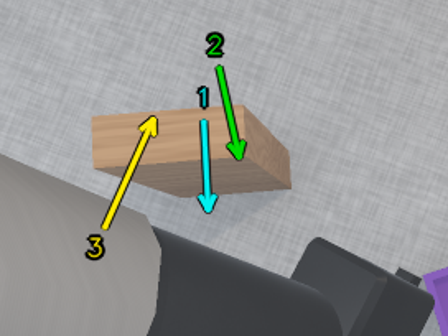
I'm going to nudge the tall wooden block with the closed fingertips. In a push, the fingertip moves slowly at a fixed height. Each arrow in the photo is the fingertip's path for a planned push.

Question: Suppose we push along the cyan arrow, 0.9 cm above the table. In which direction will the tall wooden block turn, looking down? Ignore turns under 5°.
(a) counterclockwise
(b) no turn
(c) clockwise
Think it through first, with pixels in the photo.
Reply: The push goes from (203, 121) to (208, 209).
In the photo, it goes mostly down.
The center of mass is at (207, 158). Projected to the push's height, it's at (230, 171).
The push's line passes left of the center of mass.
Pushing down, left of the center of mass, turns it counterclockwise.
Answer: a
